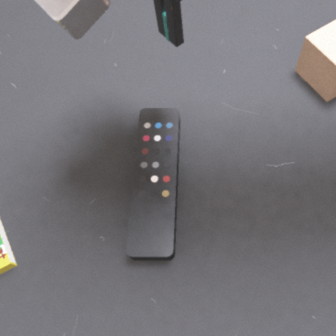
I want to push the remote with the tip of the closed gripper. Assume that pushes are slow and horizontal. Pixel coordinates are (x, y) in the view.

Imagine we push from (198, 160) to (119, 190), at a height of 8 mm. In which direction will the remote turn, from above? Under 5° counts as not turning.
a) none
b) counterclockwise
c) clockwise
b
